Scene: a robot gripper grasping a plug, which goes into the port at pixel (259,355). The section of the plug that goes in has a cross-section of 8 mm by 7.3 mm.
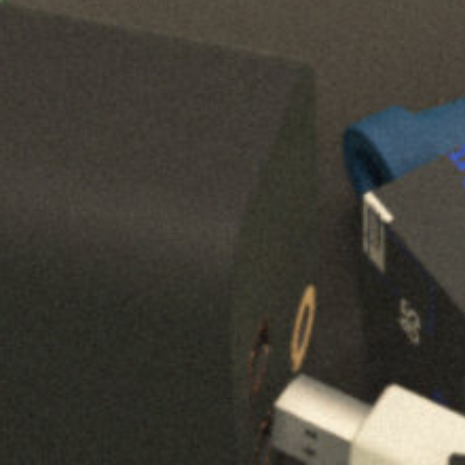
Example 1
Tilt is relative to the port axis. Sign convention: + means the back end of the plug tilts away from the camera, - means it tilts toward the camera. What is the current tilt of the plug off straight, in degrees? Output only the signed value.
-7

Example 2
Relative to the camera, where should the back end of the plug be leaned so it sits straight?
Away from the camera

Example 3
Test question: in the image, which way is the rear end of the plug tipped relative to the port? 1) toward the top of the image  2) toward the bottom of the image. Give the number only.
2

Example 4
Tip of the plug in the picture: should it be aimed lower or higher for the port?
lower

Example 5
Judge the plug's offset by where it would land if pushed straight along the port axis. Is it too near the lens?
No

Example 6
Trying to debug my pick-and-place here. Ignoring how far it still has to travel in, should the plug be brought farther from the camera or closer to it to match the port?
Closer

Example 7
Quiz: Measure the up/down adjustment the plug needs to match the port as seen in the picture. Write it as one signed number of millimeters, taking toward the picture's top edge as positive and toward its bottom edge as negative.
+5.5 mm
